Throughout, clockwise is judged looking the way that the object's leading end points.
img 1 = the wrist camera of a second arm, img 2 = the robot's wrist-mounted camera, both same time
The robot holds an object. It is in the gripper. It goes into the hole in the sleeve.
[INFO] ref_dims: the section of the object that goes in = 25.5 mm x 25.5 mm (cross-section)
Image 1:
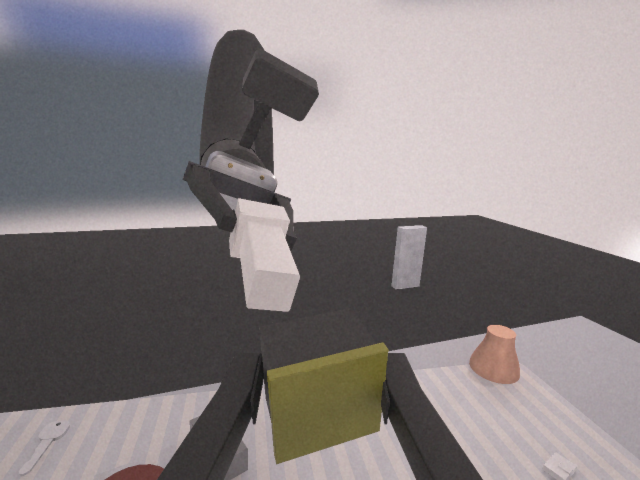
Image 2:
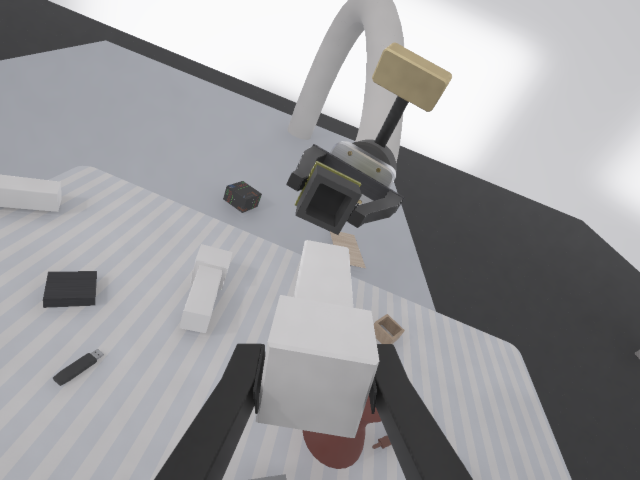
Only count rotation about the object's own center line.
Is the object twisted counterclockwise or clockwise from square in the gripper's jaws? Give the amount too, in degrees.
Clockwise, 10°
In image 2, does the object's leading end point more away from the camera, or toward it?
Away
